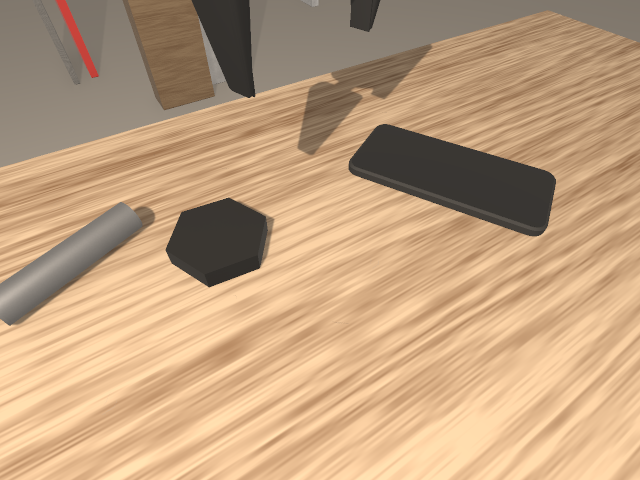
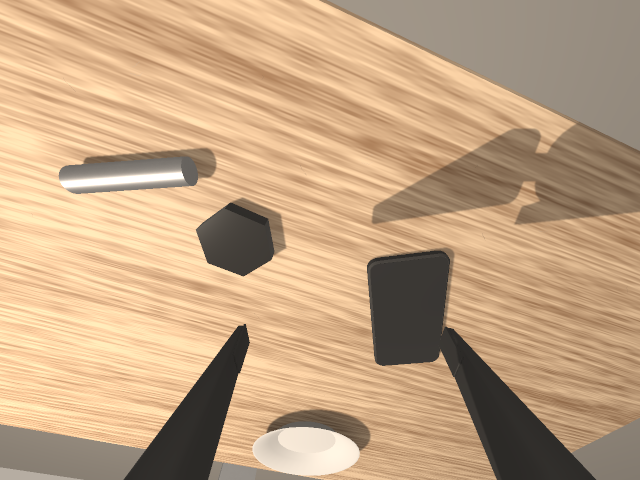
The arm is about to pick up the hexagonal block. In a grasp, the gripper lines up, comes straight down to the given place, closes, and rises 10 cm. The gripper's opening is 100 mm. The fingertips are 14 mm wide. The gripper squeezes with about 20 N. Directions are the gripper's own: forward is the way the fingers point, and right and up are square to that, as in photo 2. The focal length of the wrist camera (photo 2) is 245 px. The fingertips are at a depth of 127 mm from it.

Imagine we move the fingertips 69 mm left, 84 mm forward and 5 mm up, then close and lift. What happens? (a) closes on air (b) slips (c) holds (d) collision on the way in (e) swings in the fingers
c

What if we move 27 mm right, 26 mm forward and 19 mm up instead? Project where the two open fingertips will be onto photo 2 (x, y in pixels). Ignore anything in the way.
(303, 274) and (478, 275)
